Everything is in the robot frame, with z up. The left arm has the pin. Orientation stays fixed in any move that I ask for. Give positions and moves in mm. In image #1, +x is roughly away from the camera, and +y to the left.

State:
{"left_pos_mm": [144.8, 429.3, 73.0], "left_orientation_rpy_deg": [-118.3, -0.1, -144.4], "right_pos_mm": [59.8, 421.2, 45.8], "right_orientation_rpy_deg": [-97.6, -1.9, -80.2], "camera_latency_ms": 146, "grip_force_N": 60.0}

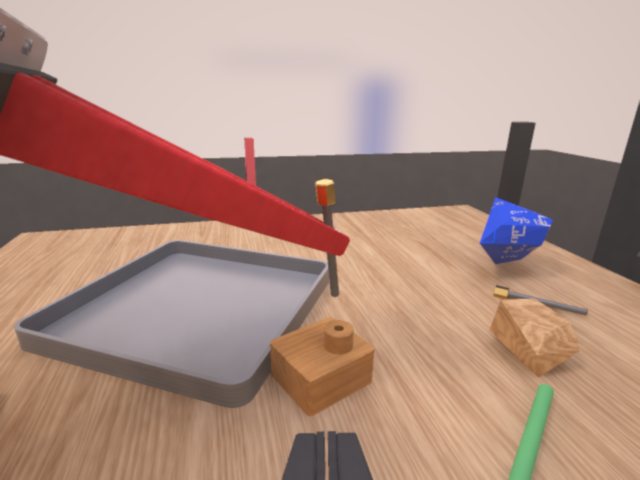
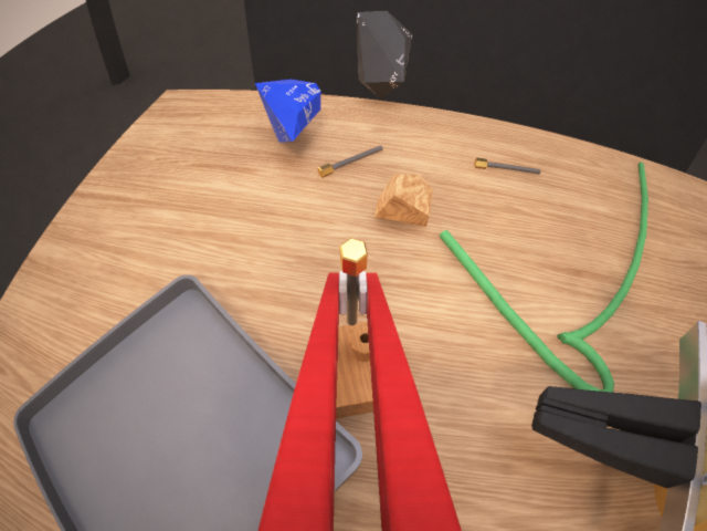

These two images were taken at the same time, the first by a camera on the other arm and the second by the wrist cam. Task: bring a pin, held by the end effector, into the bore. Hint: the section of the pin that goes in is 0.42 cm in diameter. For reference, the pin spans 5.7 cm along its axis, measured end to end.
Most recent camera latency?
146 ms
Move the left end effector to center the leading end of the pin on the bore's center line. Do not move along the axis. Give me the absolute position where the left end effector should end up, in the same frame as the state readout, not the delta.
[139.5, 426.4, 73.0]
